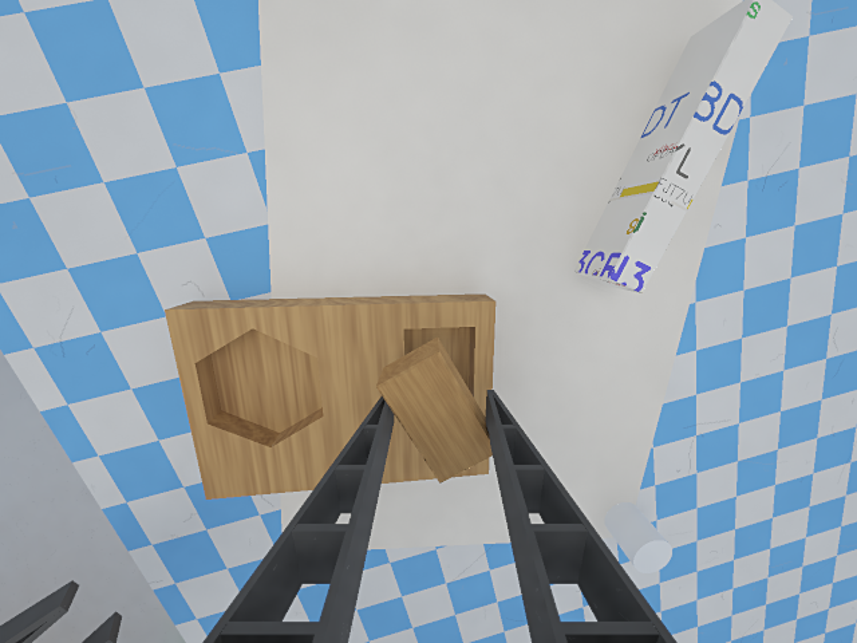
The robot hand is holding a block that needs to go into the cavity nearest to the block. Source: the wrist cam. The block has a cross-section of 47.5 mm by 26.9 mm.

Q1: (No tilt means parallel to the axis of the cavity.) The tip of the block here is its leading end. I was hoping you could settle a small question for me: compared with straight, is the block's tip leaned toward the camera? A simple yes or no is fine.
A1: No
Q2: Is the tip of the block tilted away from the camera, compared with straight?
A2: Yes
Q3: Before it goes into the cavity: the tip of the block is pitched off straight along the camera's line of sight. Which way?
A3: Away from the lens
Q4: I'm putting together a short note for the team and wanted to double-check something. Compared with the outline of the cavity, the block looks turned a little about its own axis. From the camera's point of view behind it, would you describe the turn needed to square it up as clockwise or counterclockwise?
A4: Clockwise
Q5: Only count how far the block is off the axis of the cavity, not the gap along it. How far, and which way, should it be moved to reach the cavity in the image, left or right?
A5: 3 mm right
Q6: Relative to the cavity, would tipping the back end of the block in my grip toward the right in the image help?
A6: Yes
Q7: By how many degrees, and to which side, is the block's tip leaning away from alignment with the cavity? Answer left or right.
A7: 4 degrees, right
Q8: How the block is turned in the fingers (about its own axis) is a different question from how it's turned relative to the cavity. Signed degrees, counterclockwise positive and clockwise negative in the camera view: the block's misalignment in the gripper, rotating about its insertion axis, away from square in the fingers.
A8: 30°
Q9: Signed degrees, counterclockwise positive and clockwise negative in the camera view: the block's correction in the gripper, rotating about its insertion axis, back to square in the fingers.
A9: -30°
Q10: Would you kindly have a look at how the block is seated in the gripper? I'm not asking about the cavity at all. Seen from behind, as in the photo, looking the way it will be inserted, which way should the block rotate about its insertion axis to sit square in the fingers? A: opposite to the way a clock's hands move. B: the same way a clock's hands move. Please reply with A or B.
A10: B
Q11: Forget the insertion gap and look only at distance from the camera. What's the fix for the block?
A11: Move it away from the camera.
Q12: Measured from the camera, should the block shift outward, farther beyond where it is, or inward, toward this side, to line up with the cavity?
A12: Outward
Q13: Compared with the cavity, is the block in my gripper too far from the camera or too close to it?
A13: It's too close to the camera.
